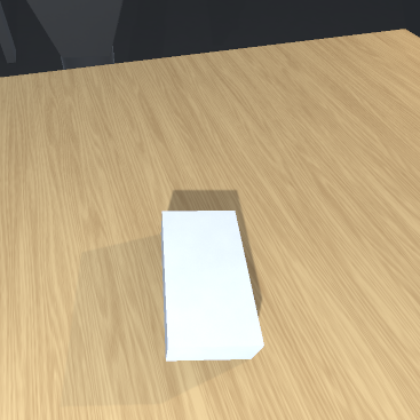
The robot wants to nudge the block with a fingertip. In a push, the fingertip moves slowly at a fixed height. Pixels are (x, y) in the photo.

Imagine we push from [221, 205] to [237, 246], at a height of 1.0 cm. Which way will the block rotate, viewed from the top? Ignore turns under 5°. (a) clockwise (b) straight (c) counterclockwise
a
